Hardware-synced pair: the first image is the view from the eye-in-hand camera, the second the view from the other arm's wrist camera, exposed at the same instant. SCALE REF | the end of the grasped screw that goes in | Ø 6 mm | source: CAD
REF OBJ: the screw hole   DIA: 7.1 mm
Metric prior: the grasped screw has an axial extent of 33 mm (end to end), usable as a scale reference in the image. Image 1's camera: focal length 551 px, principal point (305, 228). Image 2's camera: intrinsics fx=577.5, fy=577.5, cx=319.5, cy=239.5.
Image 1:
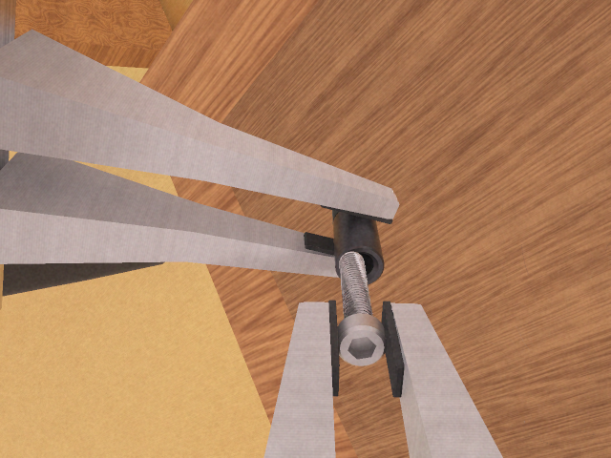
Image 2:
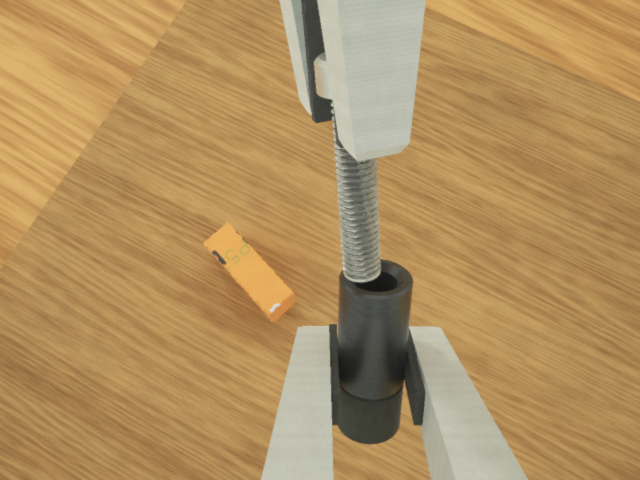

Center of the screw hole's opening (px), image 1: (359, 267)
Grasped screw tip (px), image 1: (351, 261)
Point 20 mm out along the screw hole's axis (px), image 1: (366, 319)
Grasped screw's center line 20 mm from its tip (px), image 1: (357, 308)
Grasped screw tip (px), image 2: (361, 272)
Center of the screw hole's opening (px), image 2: (376, 276)
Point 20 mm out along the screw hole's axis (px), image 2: (382, 160)
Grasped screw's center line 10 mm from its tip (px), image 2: (358, 215)
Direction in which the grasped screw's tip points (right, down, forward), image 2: [0.08, 0.86, 0.51]
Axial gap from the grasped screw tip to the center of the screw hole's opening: 2.8 mm
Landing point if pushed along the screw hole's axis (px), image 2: (361, 287)
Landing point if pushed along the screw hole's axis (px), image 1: (351, 255)
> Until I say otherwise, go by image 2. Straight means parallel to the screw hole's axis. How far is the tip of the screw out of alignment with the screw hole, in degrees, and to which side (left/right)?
4.6 degrees, right
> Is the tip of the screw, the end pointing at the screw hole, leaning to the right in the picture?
Yes
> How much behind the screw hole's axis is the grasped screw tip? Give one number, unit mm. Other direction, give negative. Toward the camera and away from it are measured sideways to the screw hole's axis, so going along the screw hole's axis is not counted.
-3.5
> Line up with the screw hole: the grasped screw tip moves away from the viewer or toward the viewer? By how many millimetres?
3.5 mm away
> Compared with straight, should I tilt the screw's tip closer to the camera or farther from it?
Closer to the camera.
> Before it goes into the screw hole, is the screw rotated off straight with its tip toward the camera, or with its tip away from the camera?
It's rotated with its tip away from the camera.
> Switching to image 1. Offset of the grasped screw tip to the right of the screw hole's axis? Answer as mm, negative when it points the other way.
-1.8
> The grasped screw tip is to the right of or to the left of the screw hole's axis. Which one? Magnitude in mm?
1.8 mm left
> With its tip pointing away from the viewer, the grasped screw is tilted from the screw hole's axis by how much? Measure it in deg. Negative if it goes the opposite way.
+5.0
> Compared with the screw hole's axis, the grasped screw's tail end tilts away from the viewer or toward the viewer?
Toward
